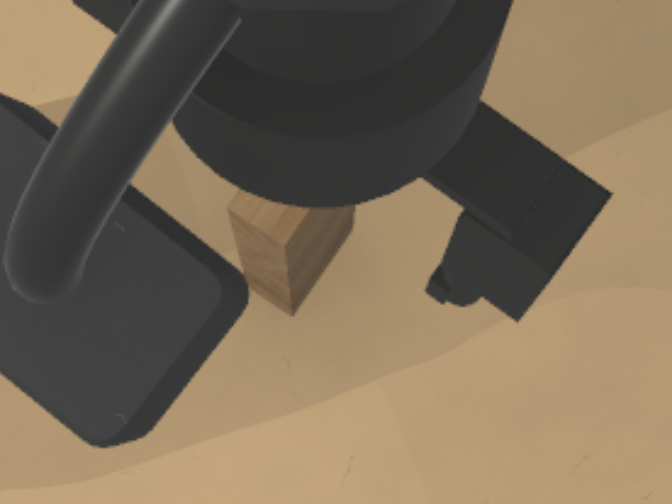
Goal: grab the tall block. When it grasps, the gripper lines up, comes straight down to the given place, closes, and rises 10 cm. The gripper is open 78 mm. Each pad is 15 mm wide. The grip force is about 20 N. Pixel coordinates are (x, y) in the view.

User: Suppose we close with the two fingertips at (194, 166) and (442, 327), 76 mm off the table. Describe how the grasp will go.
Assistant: It's held firmly, and lifts cleanly.
